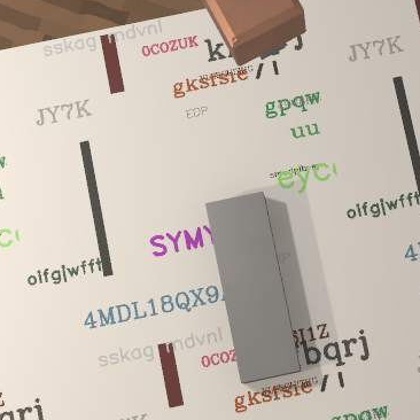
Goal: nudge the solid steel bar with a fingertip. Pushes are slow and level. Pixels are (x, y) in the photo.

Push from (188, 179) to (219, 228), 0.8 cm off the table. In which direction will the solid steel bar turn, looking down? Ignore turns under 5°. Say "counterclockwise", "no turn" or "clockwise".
no turn
